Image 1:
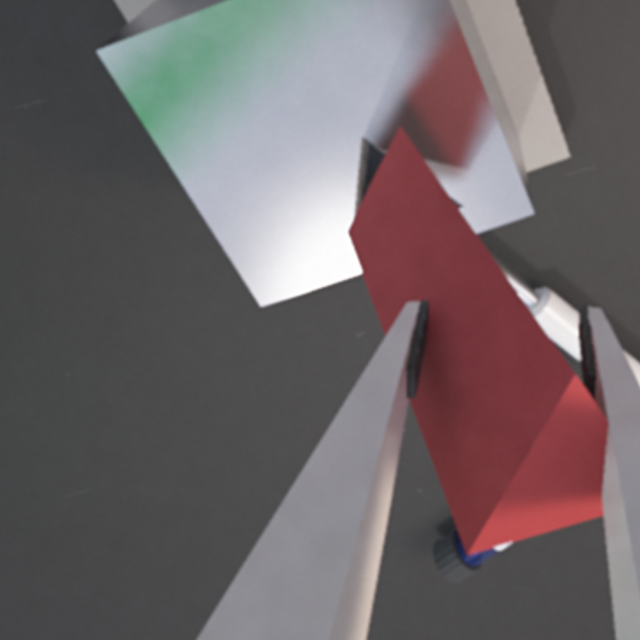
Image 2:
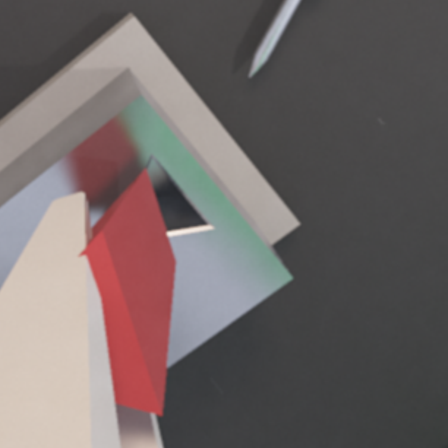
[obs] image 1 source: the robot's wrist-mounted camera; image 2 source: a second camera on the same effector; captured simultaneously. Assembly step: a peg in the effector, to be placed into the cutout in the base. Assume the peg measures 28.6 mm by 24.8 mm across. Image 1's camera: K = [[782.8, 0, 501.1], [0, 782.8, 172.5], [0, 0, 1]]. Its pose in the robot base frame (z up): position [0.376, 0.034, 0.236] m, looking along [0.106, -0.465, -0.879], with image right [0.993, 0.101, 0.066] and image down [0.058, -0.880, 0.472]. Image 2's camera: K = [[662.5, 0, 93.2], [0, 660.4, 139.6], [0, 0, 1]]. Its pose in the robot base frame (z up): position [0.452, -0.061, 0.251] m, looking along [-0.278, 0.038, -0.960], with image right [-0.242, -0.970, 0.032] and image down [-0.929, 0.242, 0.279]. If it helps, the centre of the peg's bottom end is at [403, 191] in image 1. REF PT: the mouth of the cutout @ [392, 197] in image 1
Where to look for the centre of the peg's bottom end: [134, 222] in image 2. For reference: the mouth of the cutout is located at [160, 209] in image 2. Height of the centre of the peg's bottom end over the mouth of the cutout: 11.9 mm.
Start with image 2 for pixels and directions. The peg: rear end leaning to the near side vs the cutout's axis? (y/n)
yes

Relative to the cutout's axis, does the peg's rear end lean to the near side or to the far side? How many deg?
15° to the near side

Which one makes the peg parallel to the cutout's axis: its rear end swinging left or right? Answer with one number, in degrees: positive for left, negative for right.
-6

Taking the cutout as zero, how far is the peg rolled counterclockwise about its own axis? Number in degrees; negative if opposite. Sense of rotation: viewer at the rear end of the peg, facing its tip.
-21

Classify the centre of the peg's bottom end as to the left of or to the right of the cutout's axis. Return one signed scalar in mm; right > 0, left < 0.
-8.5

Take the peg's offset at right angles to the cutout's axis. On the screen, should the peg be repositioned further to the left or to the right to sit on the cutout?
It should be repositioned further to the right.

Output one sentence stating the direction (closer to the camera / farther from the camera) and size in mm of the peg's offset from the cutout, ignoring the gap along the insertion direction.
The peg is 3.3 mm closer to the camera.

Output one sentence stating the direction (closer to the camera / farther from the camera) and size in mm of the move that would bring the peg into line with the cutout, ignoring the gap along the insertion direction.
Move it 3.3 mm farther from the camera.
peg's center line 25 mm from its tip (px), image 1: [430, 237]
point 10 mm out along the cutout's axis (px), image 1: [390, 217]
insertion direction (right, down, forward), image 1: [-0.07, -0.47, 0.88]
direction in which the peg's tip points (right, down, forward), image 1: [-0.33, -0.37, 0.87]
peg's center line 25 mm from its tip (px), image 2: [125, 239]
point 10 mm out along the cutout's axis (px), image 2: [164, 222]
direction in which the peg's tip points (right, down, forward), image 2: [0.14, -0.05, 0.99]
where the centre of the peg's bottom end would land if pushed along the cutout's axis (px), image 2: [130, 207]
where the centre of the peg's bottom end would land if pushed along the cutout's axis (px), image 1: [406, 168]
